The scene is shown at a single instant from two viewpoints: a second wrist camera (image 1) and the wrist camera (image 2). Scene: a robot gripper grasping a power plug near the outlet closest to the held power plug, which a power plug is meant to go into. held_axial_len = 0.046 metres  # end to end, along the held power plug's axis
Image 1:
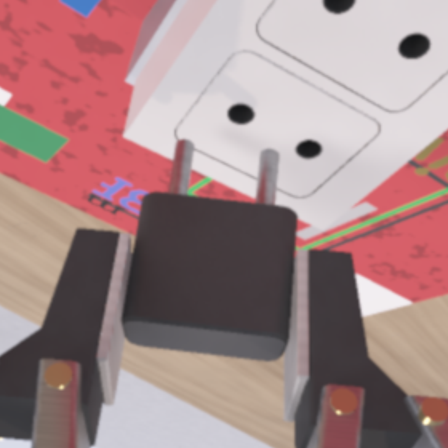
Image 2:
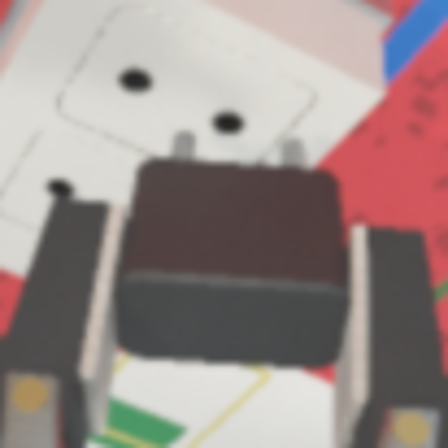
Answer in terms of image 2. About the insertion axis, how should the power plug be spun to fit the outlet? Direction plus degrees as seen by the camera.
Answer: CW 27.6°
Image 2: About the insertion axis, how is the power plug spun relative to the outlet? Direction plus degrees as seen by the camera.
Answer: CCW 27.6°
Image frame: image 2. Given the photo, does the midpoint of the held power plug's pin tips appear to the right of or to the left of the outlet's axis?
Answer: Right
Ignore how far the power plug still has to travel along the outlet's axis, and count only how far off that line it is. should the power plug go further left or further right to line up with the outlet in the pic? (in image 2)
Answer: further left
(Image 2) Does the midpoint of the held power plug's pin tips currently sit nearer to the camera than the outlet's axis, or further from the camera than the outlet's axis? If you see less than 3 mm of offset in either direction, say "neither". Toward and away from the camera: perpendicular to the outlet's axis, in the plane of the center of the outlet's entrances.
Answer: neither
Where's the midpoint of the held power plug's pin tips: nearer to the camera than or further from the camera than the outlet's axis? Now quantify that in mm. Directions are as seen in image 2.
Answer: Further, 0.7 mm
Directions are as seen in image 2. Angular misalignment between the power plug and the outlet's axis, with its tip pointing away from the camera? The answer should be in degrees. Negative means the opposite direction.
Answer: 11.9
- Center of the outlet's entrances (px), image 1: (275,132)
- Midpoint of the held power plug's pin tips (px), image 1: (227,147)
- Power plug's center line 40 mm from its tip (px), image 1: (206,315)
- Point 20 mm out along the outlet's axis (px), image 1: (272,197)
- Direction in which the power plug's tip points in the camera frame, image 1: [0.11, -0.91, 0.40]
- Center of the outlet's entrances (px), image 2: (182,102)
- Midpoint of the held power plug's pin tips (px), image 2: (238,142)
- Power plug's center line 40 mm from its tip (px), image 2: (231,299)
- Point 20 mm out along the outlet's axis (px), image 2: (170,185)
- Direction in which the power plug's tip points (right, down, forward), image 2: [0.03, -0.65, 0.76]
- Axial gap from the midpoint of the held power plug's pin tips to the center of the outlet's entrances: 7.7 mm
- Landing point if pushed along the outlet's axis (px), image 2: (241,111)
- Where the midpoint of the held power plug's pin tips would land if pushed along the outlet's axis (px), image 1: (229,123)
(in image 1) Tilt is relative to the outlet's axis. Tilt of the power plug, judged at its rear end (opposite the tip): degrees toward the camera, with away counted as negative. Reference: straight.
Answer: -11.8°
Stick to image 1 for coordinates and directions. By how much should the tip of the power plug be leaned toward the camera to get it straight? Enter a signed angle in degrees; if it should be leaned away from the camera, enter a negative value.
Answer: -11.8°
